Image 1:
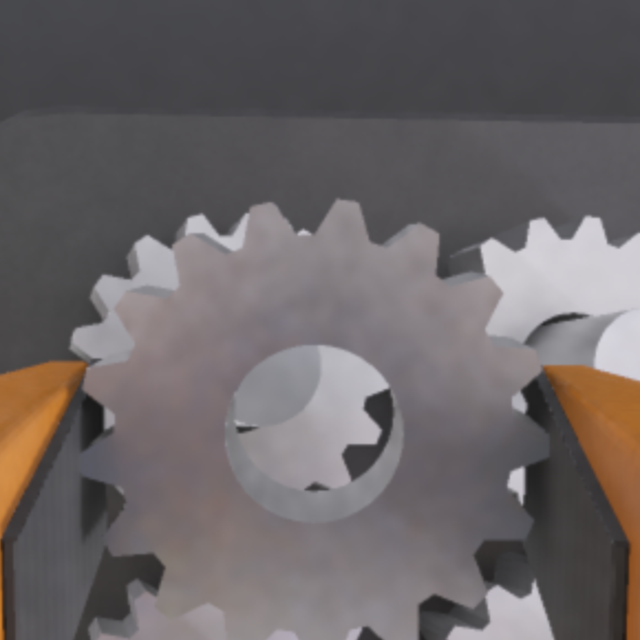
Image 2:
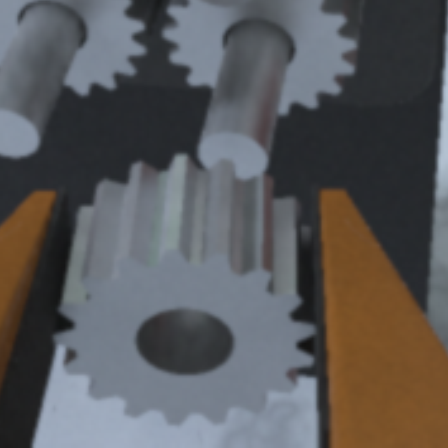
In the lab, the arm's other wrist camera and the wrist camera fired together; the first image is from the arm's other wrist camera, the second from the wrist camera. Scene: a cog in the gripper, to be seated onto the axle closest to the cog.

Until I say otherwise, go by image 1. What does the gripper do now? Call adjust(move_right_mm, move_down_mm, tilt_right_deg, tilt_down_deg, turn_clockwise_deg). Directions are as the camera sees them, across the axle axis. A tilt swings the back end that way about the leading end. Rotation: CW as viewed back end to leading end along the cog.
adjust(-1.4, -3.3, 9, -6, 0)

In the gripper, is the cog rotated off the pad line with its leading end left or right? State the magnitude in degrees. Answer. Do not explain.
0°
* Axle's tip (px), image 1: (261, 365)
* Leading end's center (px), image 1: (314, 412)
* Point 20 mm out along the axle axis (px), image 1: (302, 356)
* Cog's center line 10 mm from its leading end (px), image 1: (314, 428)
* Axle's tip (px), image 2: (232, 156)
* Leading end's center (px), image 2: (193, 244)
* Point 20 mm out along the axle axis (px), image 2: (198, 300)
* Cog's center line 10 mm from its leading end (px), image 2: (186, 320)
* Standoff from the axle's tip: 15.4 mm
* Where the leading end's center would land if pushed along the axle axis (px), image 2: (220, 136)
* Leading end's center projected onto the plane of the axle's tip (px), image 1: (281, 412)

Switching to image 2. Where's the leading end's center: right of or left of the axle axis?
Left

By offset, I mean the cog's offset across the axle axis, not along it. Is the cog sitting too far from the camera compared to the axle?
No

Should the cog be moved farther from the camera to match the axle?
Yes

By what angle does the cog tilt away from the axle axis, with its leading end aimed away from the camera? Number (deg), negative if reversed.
7

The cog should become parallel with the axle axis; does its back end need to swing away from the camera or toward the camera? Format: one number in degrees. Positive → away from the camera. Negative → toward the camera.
7
